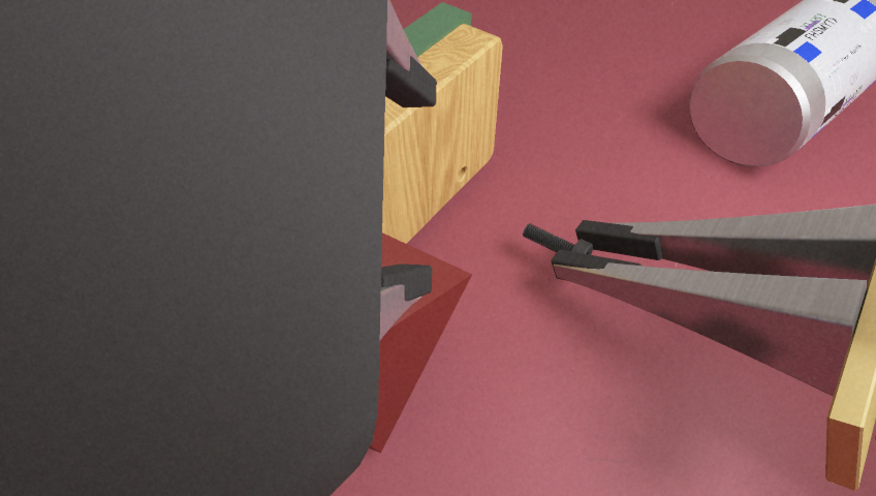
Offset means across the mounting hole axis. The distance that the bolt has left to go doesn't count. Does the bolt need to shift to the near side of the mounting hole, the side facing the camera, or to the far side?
far

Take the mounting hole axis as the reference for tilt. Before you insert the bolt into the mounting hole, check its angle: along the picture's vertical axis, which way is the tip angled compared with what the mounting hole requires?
Down

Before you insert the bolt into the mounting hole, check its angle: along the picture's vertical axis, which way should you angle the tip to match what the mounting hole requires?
Up

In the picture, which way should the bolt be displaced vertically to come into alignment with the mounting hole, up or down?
Up

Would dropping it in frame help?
No
